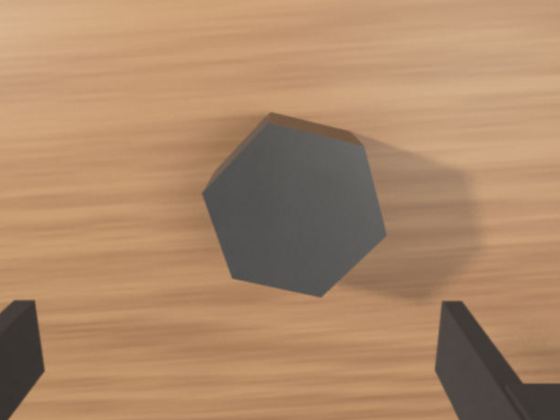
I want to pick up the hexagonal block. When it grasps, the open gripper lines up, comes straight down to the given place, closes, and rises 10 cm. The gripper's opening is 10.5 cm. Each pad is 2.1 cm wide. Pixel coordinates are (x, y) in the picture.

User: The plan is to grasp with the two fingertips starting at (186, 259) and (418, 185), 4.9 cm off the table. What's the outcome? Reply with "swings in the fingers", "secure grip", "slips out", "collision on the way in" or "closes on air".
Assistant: closes on air
